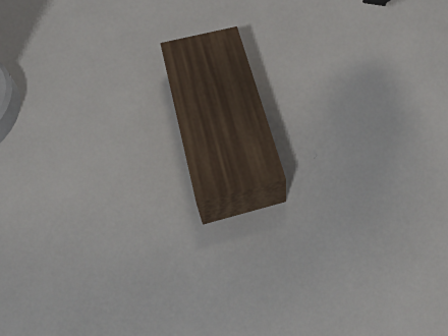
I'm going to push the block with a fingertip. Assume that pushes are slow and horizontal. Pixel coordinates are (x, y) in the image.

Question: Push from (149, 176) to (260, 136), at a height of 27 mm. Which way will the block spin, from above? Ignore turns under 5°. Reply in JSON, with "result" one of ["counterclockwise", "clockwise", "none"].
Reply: {"result": "counterclockwise"}
